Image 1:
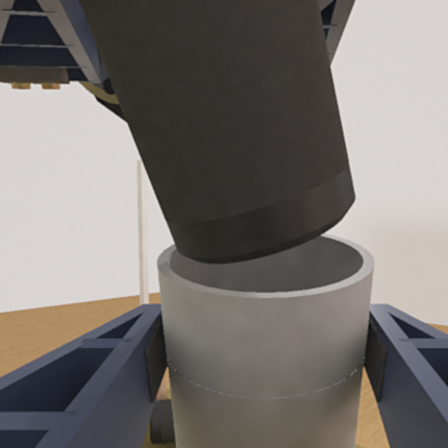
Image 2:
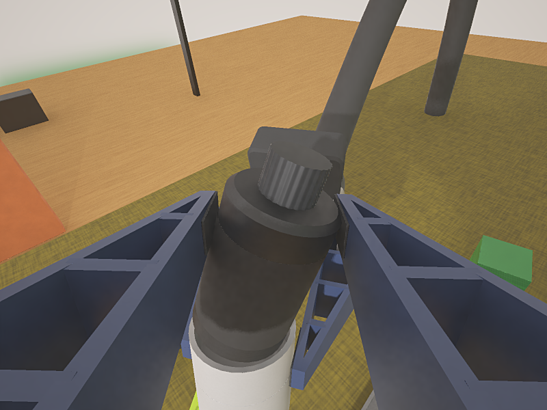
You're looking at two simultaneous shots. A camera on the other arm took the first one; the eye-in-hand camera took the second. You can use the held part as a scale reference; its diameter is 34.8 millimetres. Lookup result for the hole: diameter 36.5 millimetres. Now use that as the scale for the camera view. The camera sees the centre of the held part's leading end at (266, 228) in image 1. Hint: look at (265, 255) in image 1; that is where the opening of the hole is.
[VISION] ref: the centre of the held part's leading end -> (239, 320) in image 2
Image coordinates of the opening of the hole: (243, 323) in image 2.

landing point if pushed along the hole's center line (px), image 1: (266, 250)
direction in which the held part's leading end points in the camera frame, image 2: [-0.30, 0.83, 0.47]
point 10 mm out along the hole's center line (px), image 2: (242, 303)
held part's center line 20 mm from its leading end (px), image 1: (235, 119)
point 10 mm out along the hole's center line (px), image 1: (265, 202)

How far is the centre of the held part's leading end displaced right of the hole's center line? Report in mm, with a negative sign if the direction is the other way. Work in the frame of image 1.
0.2

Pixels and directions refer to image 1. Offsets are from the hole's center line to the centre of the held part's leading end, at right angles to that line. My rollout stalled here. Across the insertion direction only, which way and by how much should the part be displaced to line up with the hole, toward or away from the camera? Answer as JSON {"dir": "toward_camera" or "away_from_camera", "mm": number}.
{"dir": "toward_camera", "mm": 2.9}

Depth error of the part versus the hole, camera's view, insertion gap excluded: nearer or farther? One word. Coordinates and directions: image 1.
farther
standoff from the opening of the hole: 4.4 mm
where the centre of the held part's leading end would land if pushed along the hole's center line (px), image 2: (239, 328)

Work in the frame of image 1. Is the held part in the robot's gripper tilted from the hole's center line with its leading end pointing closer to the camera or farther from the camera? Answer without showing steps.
farther

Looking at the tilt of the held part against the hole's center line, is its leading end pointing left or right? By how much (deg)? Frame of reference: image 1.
16° right

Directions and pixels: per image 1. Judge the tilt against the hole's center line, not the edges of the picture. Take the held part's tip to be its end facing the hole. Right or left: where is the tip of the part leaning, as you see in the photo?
right
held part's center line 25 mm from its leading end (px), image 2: (258, 270)

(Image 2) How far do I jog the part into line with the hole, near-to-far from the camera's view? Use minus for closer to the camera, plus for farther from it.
+2.5 mm
